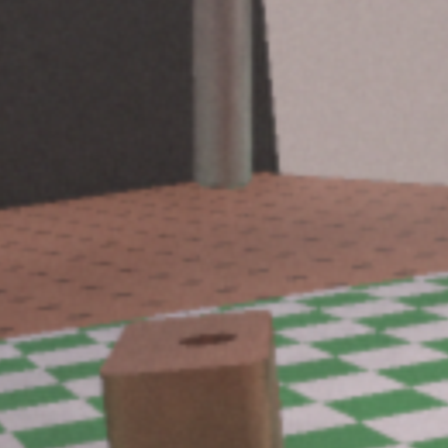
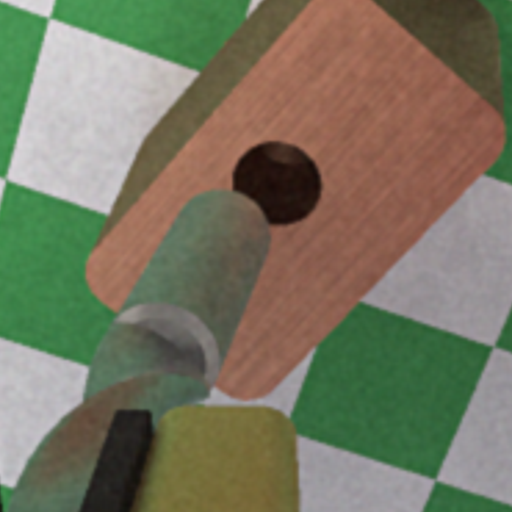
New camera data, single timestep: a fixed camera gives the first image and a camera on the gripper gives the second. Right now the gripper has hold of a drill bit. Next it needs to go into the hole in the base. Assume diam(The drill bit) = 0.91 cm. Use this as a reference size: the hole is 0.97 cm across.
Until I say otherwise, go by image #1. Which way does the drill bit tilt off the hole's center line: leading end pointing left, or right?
Left
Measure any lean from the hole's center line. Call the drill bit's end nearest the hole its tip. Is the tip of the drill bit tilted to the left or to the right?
The tip is tilted to the left.
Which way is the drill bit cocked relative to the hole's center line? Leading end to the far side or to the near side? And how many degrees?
4 degrees to the far side
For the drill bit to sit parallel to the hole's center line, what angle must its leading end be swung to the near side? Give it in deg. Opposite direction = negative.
+4
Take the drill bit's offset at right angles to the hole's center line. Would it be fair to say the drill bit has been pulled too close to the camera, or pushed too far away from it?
pulled
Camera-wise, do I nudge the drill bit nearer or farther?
farther
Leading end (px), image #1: (223, 185)
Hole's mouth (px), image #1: (208, 339)
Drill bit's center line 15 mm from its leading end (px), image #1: (222, 91)
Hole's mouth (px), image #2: (277, 184)
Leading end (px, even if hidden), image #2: (223, 233)
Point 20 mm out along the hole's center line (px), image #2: (258, 258)
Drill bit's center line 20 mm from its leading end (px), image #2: (189, 302)
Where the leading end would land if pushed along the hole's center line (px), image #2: (251, 142)
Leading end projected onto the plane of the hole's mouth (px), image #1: (238, 338)
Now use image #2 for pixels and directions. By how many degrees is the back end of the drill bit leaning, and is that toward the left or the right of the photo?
3°, toward the left.
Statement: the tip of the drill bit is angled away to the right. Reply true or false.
true
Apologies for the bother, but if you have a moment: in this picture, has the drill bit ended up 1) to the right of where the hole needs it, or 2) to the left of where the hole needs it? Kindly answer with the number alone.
2
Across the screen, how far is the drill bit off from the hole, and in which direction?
3.8 mm to the left
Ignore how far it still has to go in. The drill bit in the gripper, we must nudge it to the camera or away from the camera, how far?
Away from the camera, 3.7 mm.
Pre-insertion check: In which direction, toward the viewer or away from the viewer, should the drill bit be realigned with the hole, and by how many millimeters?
Away from the viewer, 3.7 mm
